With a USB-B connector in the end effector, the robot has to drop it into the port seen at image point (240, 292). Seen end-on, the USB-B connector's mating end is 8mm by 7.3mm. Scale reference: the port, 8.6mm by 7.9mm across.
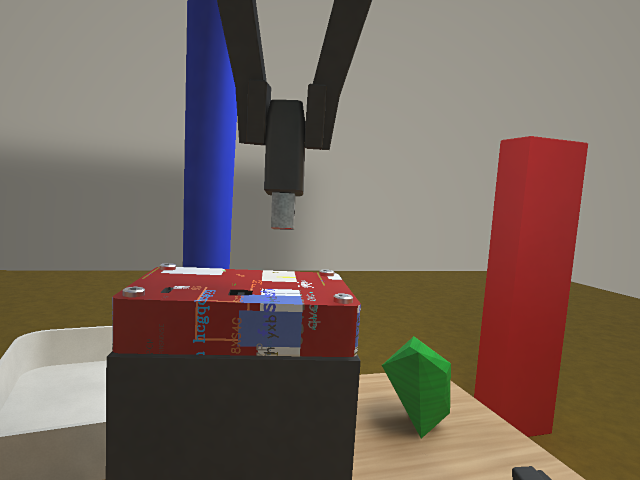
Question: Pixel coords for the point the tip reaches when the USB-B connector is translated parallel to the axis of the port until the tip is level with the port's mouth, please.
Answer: (279, 294)

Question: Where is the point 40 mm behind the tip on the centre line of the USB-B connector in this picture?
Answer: (287, 111)

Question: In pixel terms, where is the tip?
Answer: (283, 229)

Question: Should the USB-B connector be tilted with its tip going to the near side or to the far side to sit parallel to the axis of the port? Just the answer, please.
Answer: far side

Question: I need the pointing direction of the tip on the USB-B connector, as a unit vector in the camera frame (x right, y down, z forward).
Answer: [-0.03, 1.00, -0.03]
